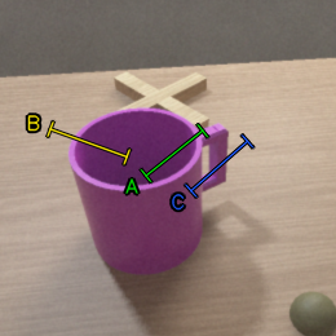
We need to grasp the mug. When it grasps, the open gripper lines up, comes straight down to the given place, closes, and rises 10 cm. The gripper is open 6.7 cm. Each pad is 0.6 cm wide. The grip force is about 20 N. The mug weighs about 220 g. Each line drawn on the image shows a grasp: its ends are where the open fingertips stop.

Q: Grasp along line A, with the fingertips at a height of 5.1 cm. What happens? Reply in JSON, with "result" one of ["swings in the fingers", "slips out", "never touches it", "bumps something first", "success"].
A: {"result": "success"}
